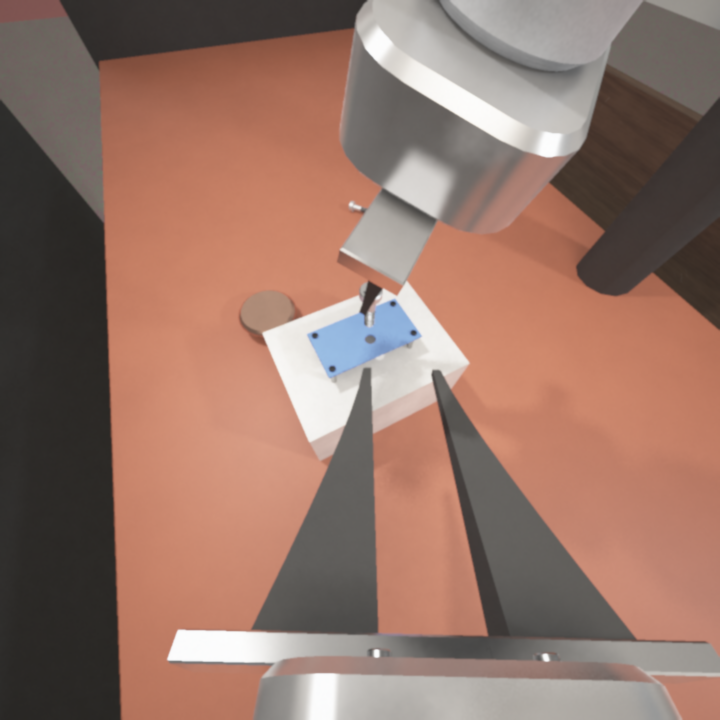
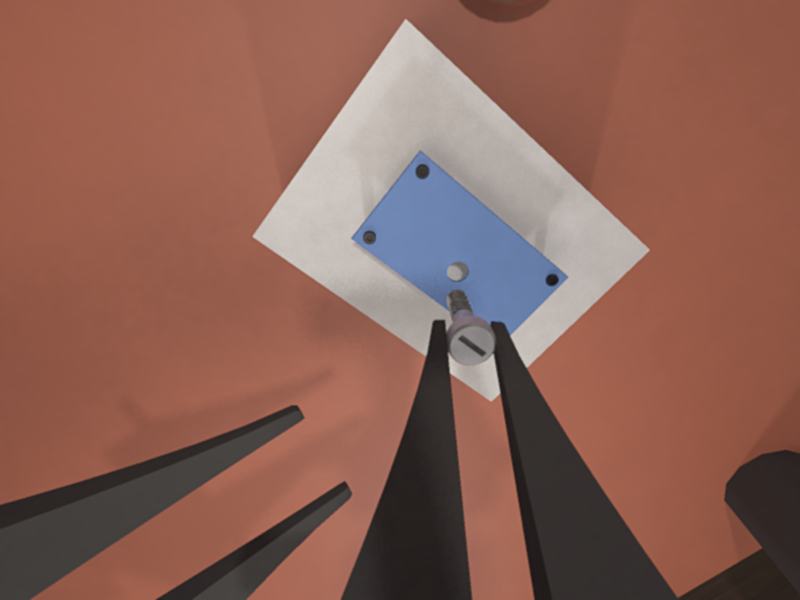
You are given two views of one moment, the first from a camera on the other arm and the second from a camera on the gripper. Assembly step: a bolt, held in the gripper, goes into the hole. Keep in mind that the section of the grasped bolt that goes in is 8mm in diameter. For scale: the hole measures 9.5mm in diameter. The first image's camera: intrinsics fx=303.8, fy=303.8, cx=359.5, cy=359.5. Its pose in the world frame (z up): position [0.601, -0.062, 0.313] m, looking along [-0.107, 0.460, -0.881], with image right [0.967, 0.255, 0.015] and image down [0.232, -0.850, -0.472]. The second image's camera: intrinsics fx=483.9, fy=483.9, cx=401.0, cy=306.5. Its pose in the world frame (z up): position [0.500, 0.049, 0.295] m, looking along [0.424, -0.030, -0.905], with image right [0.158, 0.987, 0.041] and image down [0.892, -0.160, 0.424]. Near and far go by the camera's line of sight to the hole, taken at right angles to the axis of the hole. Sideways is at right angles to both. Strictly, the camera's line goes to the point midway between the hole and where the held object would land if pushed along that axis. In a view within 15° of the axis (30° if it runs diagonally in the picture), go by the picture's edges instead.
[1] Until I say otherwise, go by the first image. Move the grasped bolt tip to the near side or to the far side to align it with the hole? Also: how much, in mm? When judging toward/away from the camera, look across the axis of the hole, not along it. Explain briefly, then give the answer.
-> The first image: tip at (369, 323), hole at (370, 339)
The second image: tip at (456, 298), hole at (457, 271)
Let g be the gap along the axis, d the offset away from the first image's camera, and s the offset to the right in the first image
s ≈ -1.8 mm
In the first image it looks 11.5 mm out along the axis: 0.53 g + 0.85 d + 0.01 s = 11.5
In the second image it looks -4.3 mm across the axis (right is positive): 1.0 d - 0.07 s = -4.3
Solving: g = 28.8 mm, d = -4.4 mm
Final answer: 4.4 mm to the far side
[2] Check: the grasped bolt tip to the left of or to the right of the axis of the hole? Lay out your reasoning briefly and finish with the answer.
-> Tip at (369, 323), hole at (370, 339)
Gap along the axis ≈ 28.5 mm
Pushed straight in, it lands at (367, 343)
Its miss has a component of 2.3 px left
Scale that way ≈ 1.22 px/mm
Offset = 2.3 / 1.22 = 1.9 mm
Final answer: Left
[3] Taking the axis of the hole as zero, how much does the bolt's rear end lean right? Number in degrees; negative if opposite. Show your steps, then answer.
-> Tip at (369, 323)
10 mm back along its center line: (369, 315)
If it were straight, that would be at (369, 314)
The difference has a component of 0.1 px left
At about 1.42 px/mm, that's 0.1 / 1.42 = 0.1 mm
Its rear end leans asin(0.1 / 10) = 1° that way, so its tip points right
Final answer: -1
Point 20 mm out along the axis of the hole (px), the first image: (371, 325)
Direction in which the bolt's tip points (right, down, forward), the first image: [-0.01, 0.47, 0.89]
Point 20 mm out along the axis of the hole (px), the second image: (465, 290)
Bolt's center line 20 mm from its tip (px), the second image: (464, 322)
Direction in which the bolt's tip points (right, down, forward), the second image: [-0.03, -0.42, 0.91]
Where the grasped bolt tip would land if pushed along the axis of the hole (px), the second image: (446, 271)
